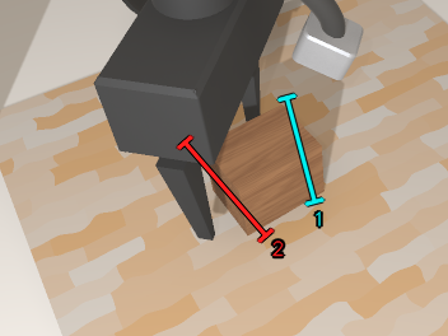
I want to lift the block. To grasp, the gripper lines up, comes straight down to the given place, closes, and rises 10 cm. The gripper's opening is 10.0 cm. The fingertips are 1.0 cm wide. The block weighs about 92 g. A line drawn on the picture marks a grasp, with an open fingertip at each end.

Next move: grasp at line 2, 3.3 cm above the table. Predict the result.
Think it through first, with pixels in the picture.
Open fingertips: [184, 142] and [265, 235]
Way in: clear.
The fingers overlap it by 1.6 cm from their tips.
Width at the pads: 4.8 cm
Once gripped, the pads press on it head-on.
Weight: about 92 g
Center of mass: [265, 168], 3.1 cm horizontally from the middle of where it's gripped
The pads can hold that.
Answer: It's held firmly, and lifts cleanly.
